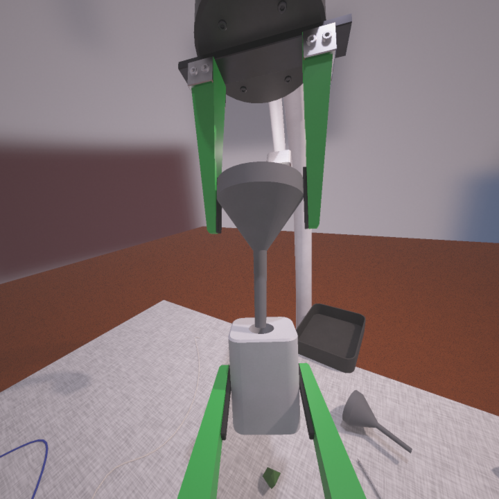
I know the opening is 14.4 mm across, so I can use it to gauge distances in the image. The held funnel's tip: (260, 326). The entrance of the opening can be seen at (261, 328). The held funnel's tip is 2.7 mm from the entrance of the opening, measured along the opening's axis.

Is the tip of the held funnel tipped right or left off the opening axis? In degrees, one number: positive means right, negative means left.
-2

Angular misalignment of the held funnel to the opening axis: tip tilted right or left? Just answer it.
Left

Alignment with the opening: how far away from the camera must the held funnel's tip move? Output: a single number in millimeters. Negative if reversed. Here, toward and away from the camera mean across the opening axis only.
+4.2

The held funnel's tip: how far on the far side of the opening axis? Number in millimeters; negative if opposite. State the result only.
-4.2

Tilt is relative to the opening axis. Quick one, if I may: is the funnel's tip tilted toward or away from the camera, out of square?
Toward

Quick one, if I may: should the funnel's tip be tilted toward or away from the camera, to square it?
Away

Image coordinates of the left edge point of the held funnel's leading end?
(254, 326)

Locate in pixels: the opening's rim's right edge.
(274, 327)

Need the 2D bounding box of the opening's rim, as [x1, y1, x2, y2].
[248, 322, 274, 334]

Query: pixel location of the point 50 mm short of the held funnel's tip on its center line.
(260, 236)

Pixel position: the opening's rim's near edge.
(261, 334)

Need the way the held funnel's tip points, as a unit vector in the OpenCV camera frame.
[0.00, 0.99, -0.12]

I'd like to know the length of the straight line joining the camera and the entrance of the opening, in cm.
12.8 cm

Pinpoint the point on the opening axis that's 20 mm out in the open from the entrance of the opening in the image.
(259, 293)

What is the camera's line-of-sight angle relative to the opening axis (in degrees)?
66 degrees

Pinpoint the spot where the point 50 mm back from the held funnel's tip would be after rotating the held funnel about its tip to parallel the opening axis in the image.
(256, 235)

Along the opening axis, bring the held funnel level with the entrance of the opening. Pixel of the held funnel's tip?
(260, 331)
